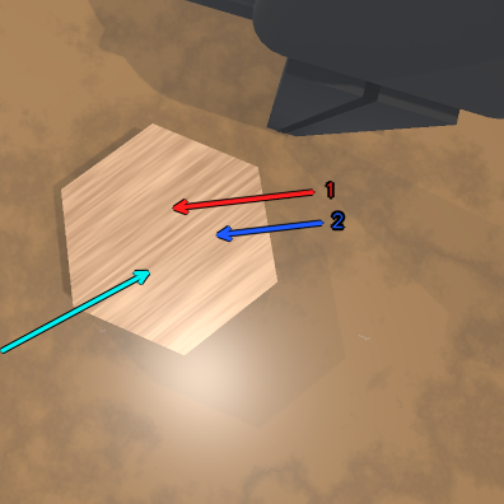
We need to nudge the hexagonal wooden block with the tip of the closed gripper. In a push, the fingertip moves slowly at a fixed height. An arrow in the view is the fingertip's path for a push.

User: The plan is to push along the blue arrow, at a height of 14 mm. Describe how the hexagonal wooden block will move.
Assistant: It slides along with almost no turn.

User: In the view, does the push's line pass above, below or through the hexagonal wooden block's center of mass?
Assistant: Through it

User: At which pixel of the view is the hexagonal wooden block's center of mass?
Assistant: [163, 238]

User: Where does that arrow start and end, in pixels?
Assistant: From [320, 222] to [219, 234]
